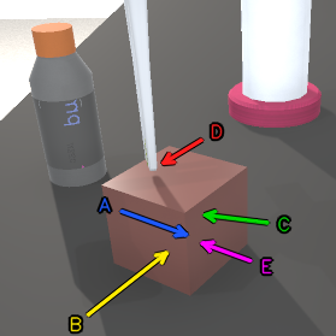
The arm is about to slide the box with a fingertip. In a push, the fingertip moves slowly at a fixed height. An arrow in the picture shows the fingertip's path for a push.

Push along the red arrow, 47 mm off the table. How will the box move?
It slides, and turns counterclockwise by about 15° (seen from above).
